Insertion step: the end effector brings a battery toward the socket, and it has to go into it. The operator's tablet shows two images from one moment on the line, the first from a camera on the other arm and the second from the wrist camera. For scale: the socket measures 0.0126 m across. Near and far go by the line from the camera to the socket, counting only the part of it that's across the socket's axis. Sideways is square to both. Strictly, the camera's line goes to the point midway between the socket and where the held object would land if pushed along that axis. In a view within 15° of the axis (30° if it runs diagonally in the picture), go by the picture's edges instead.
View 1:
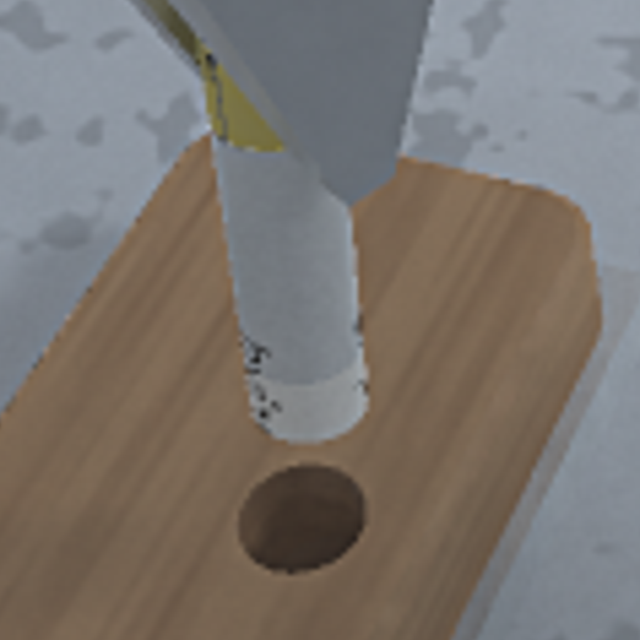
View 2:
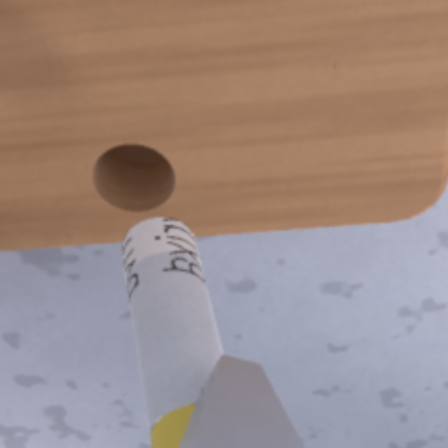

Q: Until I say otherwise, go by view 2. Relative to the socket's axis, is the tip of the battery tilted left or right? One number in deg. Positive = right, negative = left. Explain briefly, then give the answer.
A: Tip at [158, 244]
30 mm back along its center line: [191, 411]
If it were straight, that would be at [143, 411]
The difference has a component of 47.8 px right
At about 8.64 px/mm, that's 47.8 / 8.64 = 5.5 mm
Its rear end leans asin(5.5 / 30) = 11° that way, so its tip points left
=> -11

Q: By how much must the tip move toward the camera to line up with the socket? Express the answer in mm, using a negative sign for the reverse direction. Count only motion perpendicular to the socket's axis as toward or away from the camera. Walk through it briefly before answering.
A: View 2: tip at [158, 244], socket at [134, 179]
View 1: tip at [310, 404], socket at [301, 517]
Let g be the gap along the axis, d the offset away from view 2's camera, and s the offset to the right in view 2
s ≈ 4.5 mm
In view 2 it looks 8.6 mm out along the axis: 0.59 g + 0.81 d - 0.02 s = 8.6
In view 1 it looks 9.4 mm out along the axis: 0.59 g - 0.68 d + 0.43 s = 9.4
Solving: g = 13.6 mm, d = 0.8 mm
=> 0.8

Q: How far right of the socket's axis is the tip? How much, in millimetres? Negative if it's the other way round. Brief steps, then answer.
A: Tip at [158, 244], socket at [134, 179]
Gap along the axis ≈ 13.7 mm
Pushed straight in, it lands at [163, 187]
Its miss has a component of 29.7 px right
Scale that way ≈ 6.61 px/mm
Offset = 29.7 / 6.61 = 4.5 mm
=> 4.5

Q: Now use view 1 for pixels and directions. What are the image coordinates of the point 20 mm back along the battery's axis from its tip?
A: [289, 236]

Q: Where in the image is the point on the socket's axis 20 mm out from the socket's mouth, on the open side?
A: [254, 392]

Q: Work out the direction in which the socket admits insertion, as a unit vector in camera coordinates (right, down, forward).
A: [0.06, 0.61, 0.79]

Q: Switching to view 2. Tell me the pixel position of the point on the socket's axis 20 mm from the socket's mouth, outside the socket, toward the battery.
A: [122, 265]

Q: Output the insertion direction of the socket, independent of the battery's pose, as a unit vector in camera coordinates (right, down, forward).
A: [0.01, -0.70, 0.72]

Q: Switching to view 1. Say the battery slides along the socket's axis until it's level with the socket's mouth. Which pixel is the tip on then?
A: [339, 488]

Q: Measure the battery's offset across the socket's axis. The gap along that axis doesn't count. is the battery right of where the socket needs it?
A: yes

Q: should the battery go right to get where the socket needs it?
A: no
